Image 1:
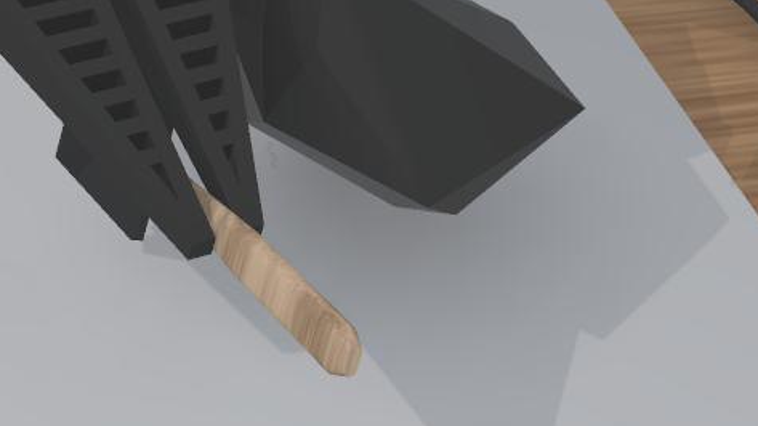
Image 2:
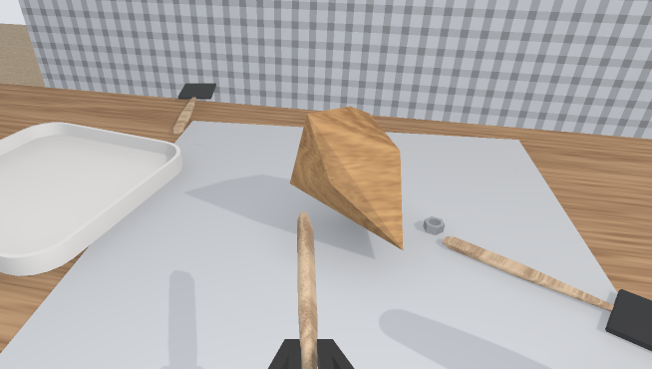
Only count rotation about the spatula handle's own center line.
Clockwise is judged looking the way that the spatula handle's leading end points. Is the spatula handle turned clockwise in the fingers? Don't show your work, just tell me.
no
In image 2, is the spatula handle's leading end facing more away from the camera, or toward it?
away
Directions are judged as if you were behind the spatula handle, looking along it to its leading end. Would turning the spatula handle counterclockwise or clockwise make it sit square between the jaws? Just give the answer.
clockwise
